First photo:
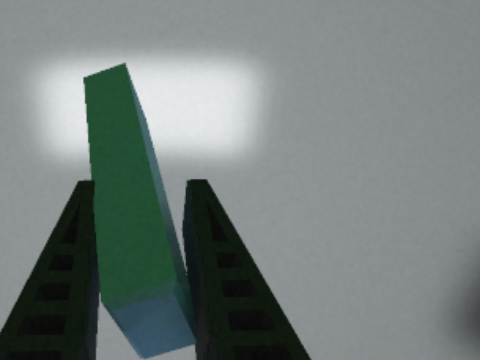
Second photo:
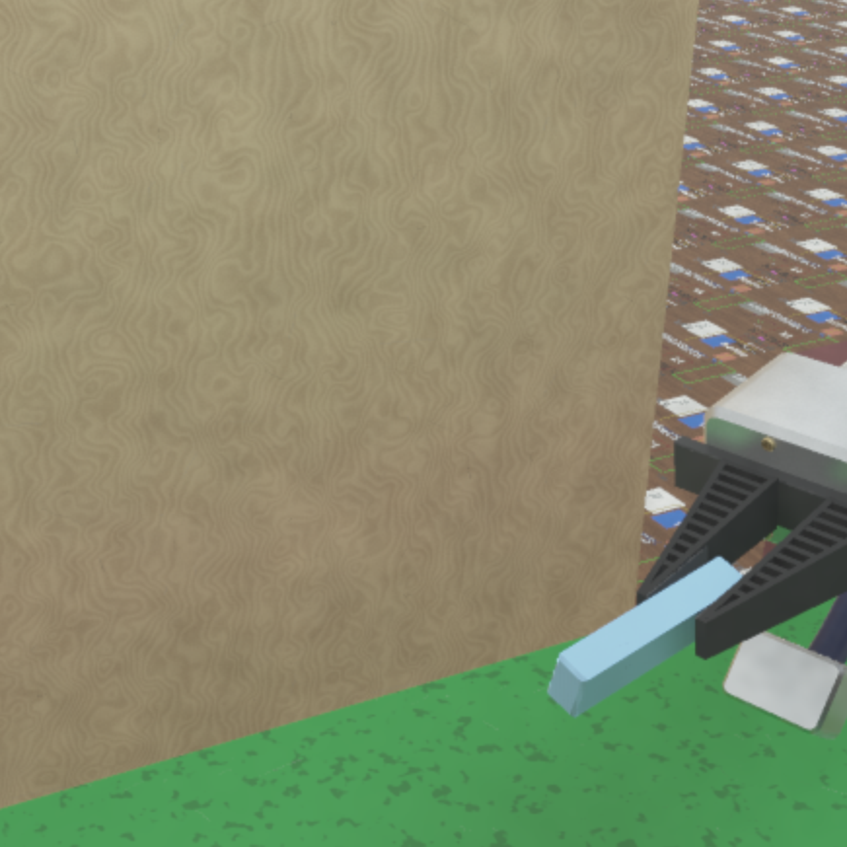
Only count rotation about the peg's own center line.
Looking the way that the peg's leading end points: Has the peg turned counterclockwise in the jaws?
Yes
